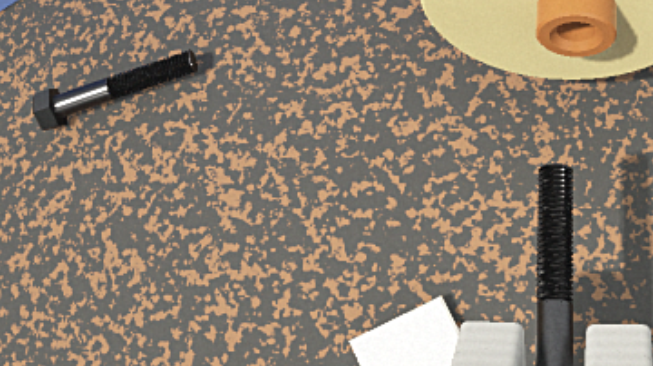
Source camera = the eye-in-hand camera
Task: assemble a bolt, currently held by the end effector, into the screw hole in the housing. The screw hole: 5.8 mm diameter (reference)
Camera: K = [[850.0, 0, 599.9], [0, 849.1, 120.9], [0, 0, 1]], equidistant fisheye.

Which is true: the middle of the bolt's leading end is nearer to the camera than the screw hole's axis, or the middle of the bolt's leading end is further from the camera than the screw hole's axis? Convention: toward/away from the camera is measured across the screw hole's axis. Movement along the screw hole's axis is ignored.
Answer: further
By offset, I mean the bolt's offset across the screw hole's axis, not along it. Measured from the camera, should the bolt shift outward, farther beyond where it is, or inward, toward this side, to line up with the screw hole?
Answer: Inward
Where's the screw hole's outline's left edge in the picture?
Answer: (556, 36)
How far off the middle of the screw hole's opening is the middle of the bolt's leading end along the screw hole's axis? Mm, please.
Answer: 21.1 mm
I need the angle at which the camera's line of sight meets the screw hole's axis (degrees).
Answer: 57
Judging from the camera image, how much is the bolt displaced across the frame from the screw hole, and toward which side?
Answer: 2.5 mm toward the left
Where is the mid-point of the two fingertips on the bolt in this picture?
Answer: (556, 360)
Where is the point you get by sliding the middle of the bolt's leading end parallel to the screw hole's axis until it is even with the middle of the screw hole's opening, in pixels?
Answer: (559, 41)
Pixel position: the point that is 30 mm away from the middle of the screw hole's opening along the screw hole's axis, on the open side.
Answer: (572, 227)
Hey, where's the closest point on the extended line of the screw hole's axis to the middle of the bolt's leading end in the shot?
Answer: (573, 166)
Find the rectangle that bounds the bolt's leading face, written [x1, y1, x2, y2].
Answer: [538, 162, 573, 176]
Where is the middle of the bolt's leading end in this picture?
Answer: (555, 169)
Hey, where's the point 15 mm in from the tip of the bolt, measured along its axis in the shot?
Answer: (554, 273)
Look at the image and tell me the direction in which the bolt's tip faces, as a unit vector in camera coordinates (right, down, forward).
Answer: [-0.01, -0.89, 0.46]
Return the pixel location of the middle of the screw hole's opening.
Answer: (576, 37)
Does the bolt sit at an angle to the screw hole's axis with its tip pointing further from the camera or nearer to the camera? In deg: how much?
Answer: 0°
